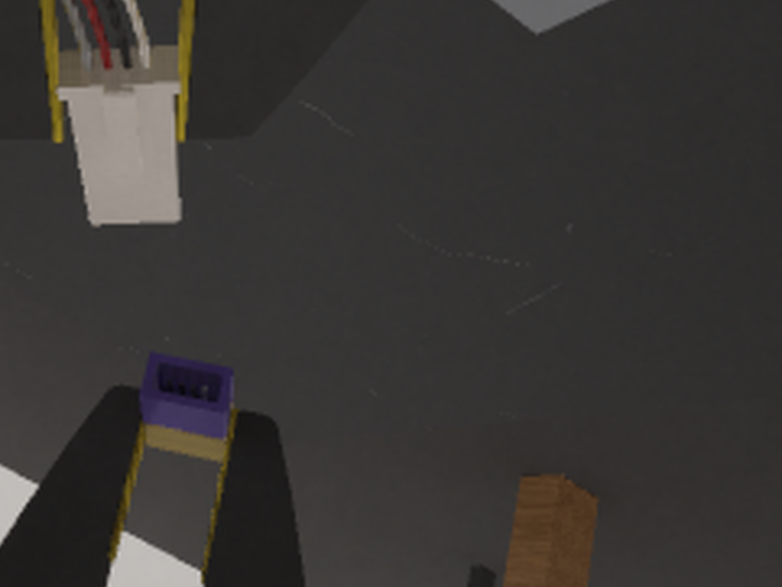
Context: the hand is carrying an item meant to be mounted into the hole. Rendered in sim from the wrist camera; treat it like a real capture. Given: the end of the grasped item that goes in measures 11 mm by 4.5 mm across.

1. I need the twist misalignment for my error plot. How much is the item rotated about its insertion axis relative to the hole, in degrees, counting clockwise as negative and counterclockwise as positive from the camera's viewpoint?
14°
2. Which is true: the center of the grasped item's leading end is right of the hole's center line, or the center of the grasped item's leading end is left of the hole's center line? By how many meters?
left, 0.0051 m
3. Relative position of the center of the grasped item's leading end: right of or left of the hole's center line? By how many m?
left, 0.0051 m
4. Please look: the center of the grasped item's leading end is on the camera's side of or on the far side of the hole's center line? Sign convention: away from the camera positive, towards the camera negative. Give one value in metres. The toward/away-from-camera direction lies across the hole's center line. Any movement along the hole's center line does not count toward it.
-0.0015
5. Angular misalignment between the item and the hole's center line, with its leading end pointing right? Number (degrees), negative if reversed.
0
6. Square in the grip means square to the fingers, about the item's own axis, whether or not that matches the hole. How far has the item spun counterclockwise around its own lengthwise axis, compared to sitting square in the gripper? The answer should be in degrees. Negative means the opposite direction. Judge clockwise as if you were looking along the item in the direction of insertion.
0
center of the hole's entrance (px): (186, 382)
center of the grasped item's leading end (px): (135, 208)
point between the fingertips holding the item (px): (119, 127)
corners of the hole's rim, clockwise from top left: (156, 361), (223, 375), (218, 403), (150, 389)
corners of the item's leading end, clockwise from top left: (91, 195), (179, 191), (180, 222), (90, 226)
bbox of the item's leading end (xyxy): [90, 191, 180, 226]
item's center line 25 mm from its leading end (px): (119, 80)
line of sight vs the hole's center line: 23 deg
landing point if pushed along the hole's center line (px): (157, 392)
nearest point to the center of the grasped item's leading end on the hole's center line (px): (175, 195)
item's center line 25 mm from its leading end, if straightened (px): (119, 80)
